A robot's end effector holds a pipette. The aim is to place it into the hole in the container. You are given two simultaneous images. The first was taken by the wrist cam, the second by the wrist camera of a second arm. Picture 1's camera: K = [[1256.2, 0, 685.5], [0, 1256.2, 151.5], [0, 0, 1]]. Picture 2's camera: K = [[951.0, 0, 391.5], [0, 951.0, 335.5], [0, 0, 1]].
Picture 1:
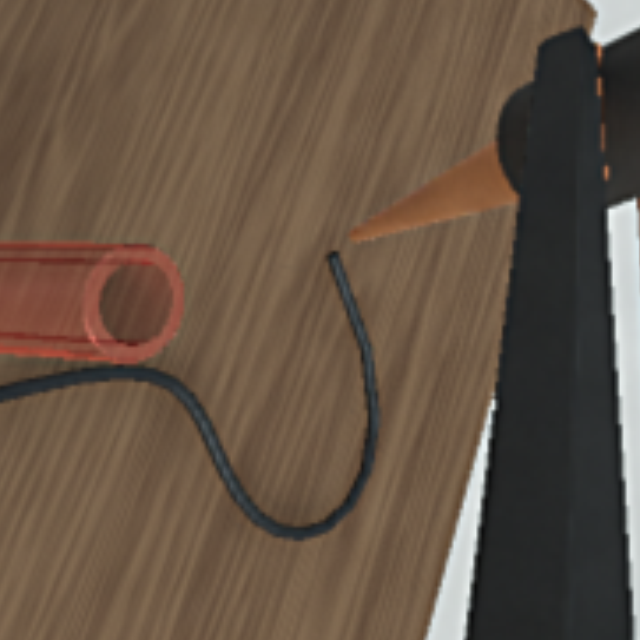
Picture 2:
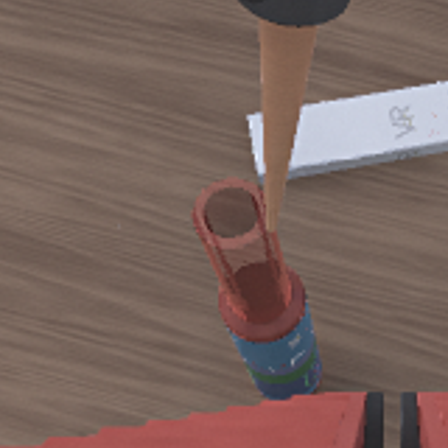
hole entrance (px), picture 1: [137, 302]
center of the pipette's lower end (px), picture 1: [354, 235]
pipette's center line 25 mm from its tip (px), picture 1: [441, 199]
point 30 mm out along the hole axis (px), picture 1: [282, 308]
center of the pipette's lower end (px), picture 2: [271, 228]
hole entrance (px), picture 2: [231, 212]
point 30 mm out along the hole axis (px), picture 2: [207, 146]
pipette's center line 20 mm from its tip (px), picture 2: [277, 150]
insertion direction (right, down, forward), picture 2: [-0.01, 0.31, 0.95]
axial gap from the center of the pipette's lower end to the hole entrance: 26.3 mm
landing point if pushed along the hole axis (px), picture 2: [284, 277]
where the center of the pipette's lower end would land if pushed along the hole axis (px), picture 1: [232, 235]

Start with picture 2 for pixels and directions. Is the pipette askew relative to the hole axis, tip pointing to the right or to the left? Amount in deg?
14.6° left

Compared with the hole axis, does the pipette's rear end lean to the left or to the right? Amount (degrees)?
14.6° right

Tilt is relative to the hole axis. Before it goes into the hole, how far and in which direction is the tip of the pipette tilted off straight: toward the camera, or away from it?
16.6° toward the camera

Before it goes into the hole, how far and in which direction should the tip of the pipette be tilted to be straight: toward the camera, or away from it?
16.6° away from the camera

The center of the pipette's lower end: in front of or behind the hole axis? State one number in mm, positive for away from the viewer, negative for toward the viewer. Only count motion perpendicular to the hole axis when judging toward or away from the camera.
-19.0

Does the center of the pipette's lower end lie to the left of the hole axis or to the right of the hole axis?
right

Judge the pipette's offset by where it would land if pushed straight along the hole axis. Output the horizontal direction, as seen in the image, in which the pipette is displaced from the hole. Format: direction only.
right

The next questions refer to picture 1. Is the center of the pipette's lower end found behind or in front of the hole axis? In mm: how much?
17.3 mm behind

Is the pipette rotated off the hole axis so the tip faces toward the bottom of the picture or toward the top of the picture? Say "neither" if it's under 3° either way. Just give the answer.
down

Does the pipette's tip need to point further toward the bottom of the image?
No
